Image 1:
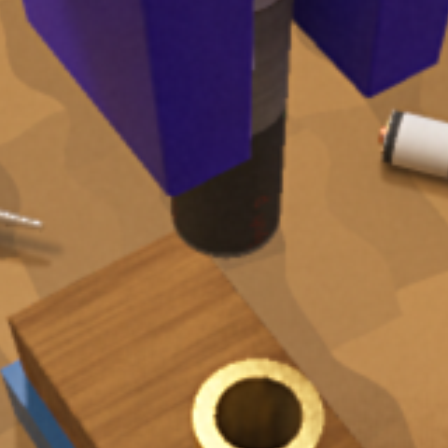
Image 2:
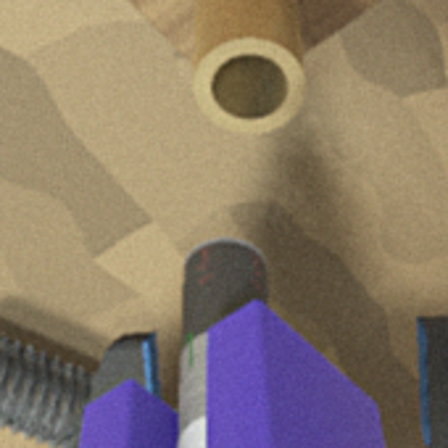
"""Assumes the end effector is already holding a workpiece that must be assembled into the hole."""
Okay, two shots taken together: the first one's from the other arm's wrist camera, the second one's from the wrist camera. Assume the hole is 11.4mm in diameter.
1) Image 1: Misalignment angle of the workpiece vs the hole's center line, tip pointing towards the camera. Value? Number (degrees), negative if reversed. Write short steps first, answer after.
Tip at [226, 216]
10 mm back along its center line: [225, 146]
If it were straight, that would be at [225, 146]
The difference has a component of 0.0 px further from the camera
At about 8.65 px/mm, that's 0.0 / 8.65 = 0.0 mm
Its tail end leans asin(0.0 / 10) = 0° that way
So: 0
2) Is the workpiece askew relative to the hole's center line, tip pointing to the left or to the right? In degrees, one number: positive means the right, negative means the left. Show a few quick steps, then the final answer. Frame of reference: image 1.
Tip at [226, 216]
10 mm back along its center line: [225, 146]
If it were straight, that would be at [225, 146]
The difference has a component of 0.0 px to the left
At about 11.25 px/mm, that's 0.0 / 11.25 = 0.0 mm
Its tail end leans asin(0.0 / 10) = 0° that way
So: 0
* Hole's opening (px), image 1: [258, 415]
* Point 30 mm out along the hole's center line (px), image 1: [264, 276]
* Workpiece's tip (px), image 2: [225, 268]
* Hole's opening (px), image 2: [249, 87]
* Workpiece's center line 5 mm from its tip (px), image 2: [225, 294]
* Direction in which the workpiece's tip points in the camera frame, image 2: [-0.08, -0.67, 0.74]
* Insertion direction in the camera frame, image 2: [-0.08, -0.67, 0.74]
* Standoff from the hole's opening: 40.3 mm
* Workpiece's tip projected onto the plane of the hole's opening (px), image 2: [223, 91]
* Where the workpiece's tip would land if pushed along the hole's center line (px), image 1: [227, 416]
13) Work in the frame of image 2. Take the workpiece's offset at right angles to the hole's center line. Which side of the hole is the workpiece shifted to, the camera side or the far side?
The far side, 0.6 mm.
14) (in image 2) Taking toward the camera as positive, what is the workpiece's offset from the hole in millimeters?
-0.6 mm
